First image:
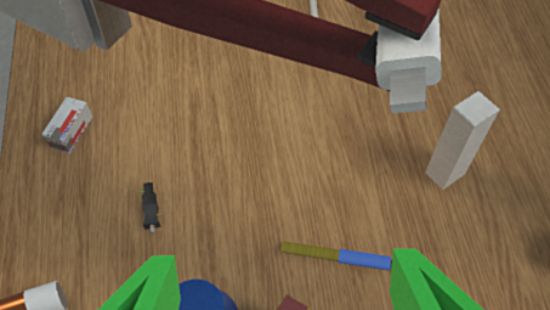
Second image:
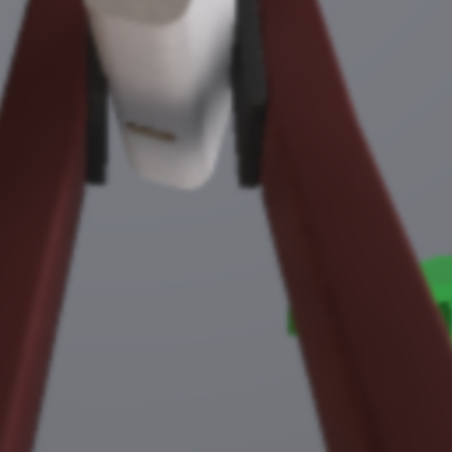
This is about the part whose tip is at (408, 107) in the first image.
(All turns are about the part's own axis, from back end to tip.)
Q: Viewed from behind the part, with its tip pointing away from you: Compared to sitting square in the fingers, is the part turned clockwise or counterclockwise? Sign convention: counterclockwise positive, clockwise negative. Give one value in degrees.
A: -17
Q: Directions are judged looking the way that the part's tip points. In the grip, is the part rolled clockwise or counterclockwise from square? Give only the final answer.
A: Clockwise
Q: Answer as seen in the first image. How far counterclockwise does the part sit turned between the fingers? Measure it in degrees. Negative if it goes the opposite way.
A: 17
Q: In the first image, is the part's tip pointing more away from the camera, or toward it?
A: Toward
